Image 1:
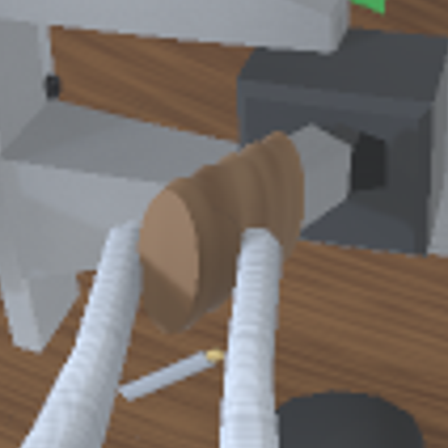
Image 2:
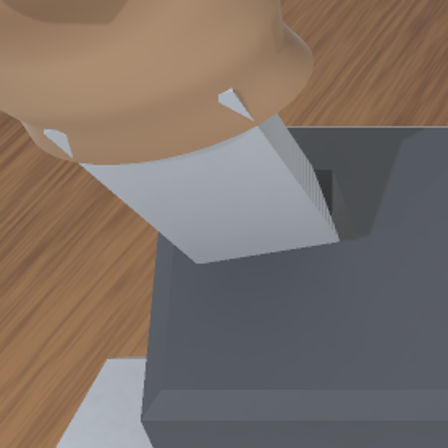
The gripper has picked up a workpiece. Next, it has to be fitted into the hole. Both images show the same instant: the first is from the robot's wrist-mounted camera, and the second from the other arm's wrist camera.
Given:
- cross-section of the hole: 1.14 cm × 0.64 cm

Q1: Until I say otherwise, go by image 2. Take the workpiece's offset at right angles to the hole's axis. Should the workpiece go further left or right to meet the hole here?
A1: right
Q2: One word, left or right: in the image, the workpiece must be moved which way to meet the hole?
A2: right
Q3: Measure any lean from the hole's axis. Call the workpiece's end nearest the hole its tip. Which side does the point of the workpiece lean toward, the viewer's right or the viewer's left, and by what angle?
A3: The viewer's right, 18°
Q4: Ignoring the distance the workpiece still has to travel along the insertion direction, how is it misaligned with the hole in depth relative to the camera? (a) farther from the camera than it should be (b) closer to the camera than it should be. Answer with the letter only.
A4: b
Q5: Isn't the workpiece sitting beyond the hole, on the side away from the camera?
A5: No
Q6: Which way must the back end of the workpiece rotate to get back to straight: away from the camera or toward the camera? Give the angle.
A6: Away from the camera, 11°
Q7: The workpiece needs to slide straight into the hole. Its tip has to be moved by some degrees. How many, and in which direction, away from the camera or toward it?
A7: 11 degrees, toward the camera.
